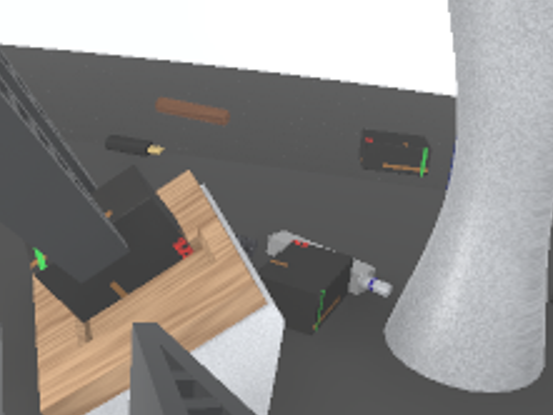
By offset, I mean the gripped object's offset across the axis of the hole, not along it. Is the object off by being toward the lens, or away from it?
Toward the lens, 5 mm.
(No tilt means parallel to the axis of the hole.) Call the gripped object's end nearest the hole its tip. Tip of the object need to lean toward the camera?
Yes
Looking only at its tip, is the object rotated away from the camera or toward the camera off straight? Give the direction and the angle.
Away from the camera, 16°
